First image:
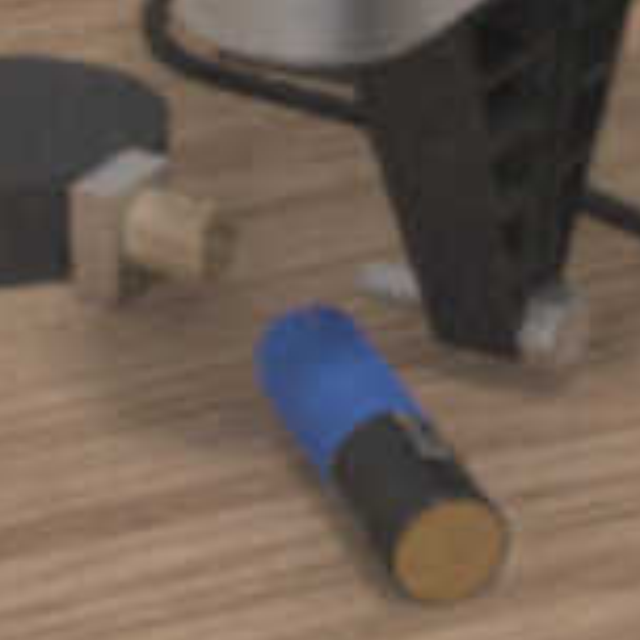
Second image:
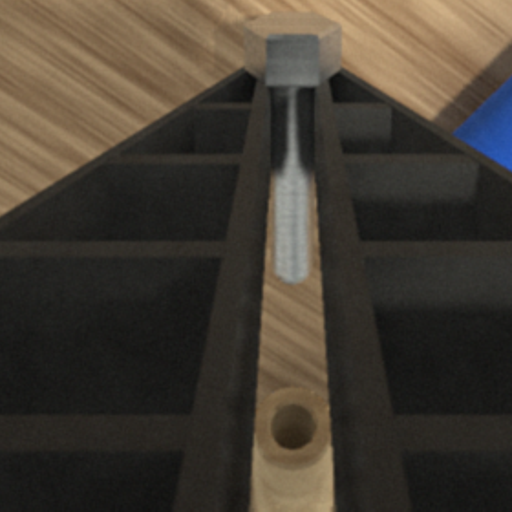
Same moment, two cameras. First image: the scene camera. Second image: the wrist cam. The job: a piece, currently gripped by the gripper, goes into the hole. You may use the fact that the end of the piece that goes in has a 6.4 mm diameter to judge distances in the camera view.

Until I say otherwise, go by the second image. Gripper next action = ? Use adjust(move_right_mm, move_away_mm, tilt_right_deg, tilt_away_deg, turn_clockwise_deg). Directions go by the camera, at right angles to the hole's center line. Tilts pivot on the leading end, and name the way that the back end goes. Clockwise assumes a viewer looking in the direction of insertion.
adjust(0.1, -0.1, 0, -1, 0)
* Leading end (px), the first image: (356, 278)
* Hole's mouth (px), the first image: (218, 244)
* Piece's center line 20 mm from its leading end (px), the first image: (463, 305)
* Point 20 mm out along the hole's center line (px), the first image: (322, 269)
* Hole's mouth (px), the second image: (292, 423)
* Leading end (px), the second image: (292, 278)
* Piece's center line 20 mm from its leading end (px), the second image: (292, 156)
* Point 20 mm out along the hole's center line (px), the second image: (292, 315)
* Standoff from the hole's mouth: 26.3 mm
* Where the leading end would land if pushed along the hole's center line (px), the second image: (292, 422)
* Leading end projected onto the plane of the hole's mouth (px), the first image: (219, 244)
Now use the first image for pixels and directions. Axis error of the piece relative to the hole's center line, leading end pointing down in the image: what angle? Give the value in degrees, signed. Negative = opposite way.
-1
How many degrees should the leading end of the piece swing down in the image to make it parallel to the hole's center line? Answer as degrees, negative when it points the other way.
+1
